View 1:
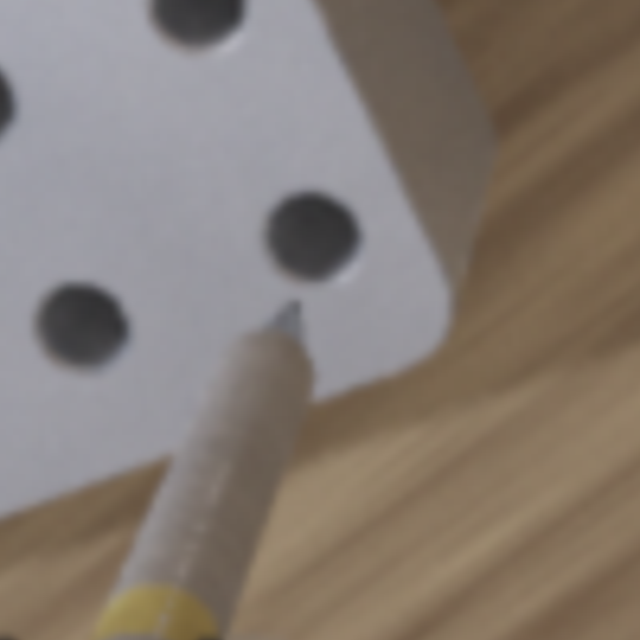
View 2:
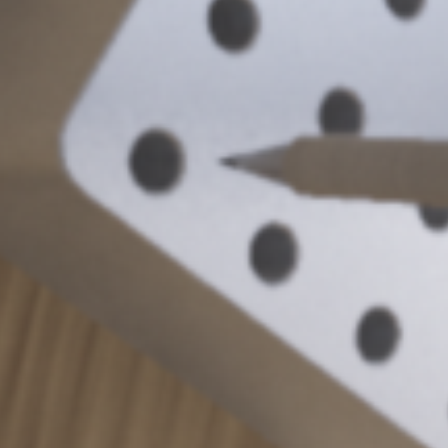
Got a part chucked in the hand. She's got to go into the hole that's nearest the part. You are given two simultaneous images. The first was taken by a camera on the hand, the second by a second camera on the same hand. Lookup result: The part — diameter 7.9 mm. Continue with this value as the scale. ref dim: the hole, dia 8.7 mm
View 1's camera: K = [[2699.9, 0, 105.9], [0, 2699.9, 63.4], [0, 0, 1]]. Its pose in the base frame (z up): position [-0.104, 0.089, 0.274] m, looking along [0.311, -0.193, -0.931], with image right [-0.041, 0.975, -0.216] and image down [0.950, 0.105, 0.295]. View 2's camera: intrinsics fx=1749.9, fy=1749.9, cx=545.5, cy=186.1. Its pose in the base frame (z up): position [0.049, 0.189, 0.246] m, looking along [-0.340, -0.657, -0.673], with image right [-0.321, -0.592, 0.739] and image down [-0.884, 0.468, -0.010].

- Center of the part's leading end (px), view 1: (295, 303)
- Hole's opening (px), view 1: (312, 239)
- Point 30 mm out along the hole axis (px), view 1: (259, 371)
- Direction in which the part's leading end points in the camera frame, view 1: [0.20, -0.25, 0.95]
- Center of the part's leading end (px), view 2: (220, 161)
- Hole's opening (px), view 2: (157, 162)
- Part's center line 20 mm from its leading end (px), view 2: (321, 166)
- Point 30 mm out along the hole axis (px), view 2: (298, 157)
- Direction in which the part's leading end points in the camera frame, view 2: [-0.75, -0.04, 0.66]
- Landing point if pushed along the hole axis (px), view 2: (153, 163)
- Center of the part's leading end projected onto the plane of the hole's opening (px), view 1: (320, 241)
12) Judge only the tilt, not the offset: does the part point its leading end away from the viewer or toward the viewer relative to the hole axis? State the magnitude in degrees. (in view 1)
3.0 degrees away
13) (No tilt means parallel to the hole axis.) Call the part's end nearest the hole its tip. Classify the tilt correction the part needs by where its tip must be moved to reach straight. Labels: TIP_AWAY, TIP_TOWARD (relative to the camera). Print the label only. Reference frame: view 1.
TIP_TOWARD
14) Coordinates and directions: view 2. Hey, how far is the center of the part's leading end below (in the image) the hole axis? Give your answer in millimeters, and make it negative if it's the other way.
0.2
